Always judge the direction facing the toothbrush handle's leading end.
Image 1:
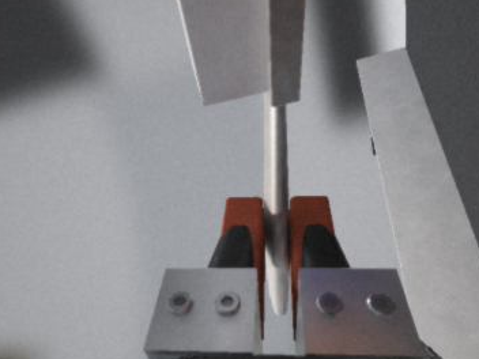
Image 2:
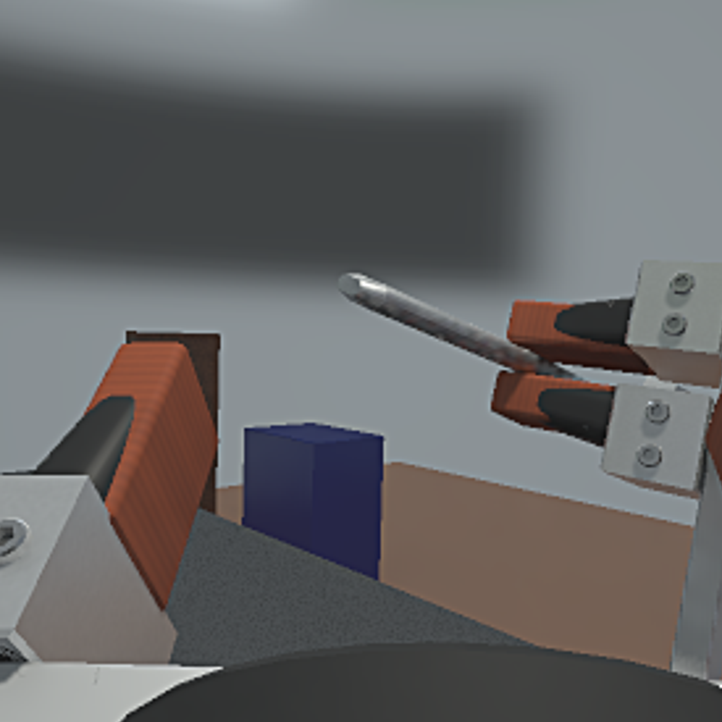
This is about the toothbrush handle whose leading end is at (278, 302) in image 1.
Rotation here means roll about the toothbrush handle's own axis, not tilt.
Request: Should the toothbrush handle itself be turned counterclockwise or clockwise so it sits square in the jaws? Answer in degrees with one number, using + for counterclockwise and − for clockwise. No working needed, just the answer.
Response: 16

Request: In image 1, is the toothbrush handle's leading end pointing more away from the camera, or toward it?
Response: Away

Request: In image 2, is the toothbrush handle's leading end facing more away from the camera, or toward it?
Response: Toward
